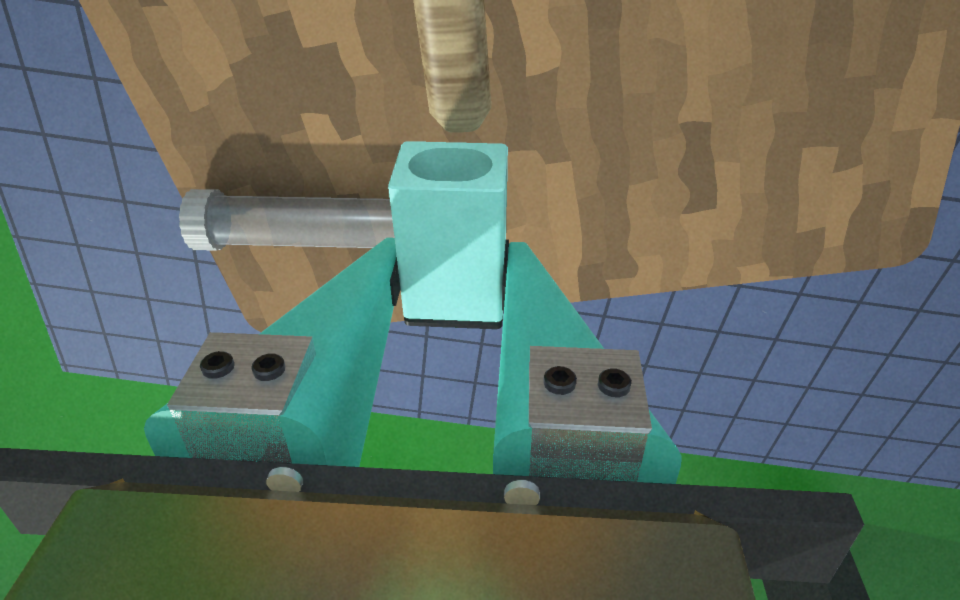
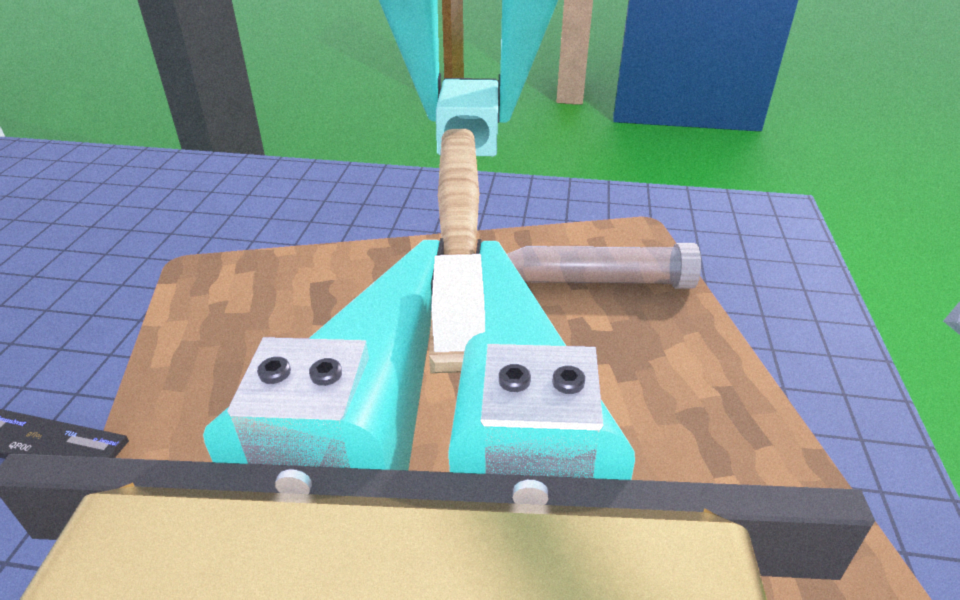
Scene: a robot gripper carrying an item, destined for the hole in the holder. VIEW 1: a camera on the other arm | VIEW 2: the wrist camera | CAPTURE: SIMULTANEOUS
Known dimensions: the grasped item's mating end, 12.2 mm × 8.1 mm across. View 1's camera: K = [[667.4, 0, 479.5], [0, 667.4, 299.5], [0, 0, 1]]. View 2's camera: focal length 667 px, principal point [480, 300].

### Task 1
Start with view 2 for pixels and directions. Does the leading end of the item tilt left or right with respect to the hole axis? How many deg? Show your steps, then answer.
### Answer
Leading end at [457, 137]
50 mm back along its center line: [458, 181]
If it were straight, that would be at [449, 195]
The difference has a component of 7.1 px right
At about 3.23 px/mm, that's 7.1 / 3.23 = 2.2 mm
Its rear end leans asin(2.2 / 50) = 3° that way, so its leading end points left
Answer: left, 3 degrees

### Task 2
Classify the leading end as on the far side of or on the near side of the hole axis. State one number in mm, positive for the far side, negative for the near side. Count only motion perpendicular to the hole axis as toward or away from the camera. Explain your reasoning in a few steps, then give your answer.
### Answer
View 2: leading end at [457, 137], hole at [466, 132]
View 1: leading end at [462, 125], hole at [450, 164]
Let g be the gap along the axis, d the offset away from view 2's camera, and s the offset to the right in view 2
s ≈ -3.1 mm
In view 2 it looks 2.1 mm out along the axis: 0.35 g + 0.94 d + 0.02 s = 2.1
In view 1 it looks 7.4 mm out along the axis: 0.87 g + 0.48 d + 0.13 s = 7.4
Solving: g = 9.7 mm, d = -1.3 mm
Answer: -1.3

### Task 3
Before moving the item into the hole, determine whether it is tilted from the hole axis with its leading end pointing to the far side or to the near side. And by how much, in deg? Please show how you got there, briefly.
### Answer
If it were straight, the item would be seen about 21° from end-on
It's seen about 15° from end-on
Its rear end leans 21 - 15 = 6° to the near side, so its leading end points to the far side
Answer: far side, 6 degrees

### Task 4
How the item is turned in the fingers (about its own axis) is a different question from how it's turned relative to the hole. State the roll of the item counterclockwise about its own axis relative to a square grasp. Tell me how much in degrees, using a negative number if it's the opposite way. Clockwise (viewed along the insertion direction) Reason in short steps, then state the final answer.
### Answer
Across its leading end, its midline runs from [448, 137] to [467, 136]
Square in the fingers, that would run from [448, 137] to [467, 136]
So it's rolled about 0°
Answer: 0
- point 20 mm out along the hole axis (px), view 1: [446, 71]
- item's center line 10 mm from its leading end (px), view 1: [457, 79]
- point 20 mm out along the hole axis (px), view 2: [464, 152]
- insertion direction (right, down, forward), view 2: [0.03, -0.56, 0.83]
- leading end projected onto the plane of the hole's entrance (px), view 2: [459, 127]
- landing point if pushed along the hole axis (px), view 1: [463, 168]

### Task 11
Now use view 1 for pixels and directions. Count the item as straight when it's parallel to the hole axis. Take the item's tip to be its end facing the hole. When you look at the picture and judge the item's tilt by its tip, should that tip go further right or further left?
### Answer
The tip should go further left.

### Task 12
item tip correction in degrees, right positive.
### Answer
-4

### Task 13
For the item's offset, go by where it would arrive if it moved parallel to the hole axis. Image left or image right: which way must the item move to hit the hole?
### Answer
Image left
